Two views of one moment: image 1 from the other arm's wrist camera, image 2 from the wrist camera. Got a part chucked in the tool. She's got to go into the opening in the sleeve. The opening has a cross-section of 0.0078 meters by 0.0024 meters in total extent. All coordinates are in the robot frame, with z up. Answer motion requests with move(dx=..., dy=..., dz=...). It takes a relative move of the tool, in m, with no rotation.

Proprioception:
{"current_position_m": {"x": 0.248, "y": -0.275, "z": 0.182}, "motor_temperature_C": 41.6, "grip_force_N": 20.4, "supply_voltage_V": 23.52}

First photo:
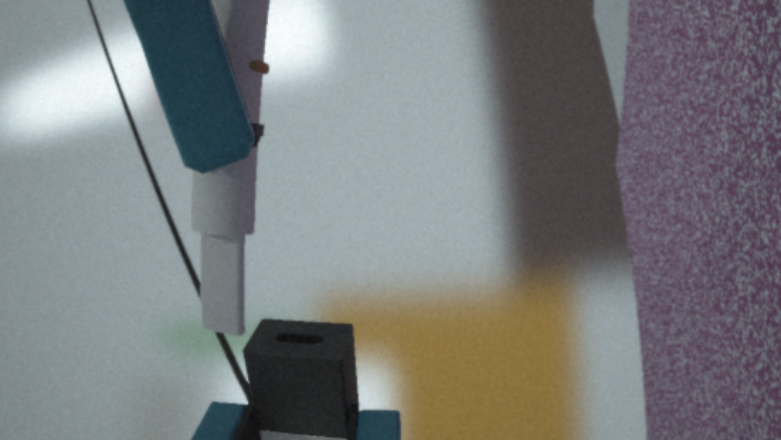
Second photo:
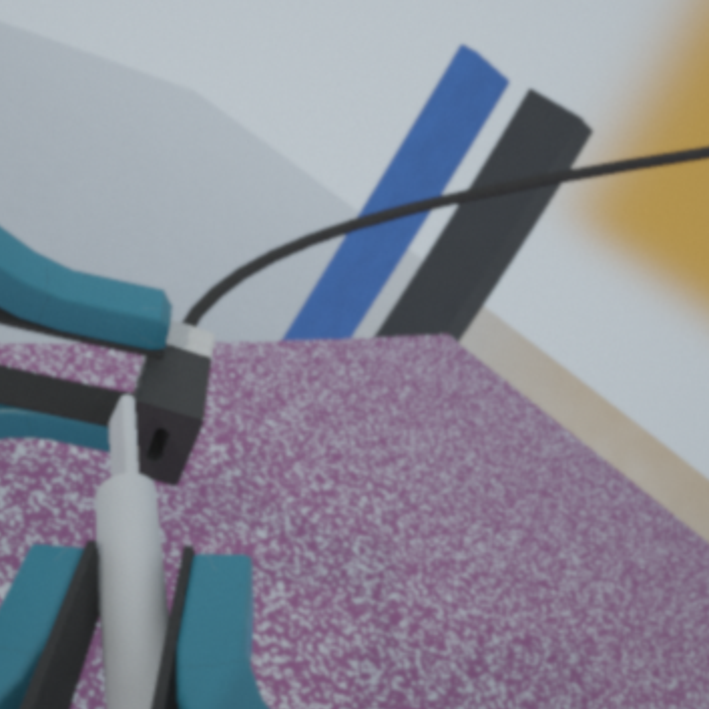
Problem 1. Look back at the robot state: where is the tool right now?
{"x": 0.248, "y": -0.275, "z": 0.182}
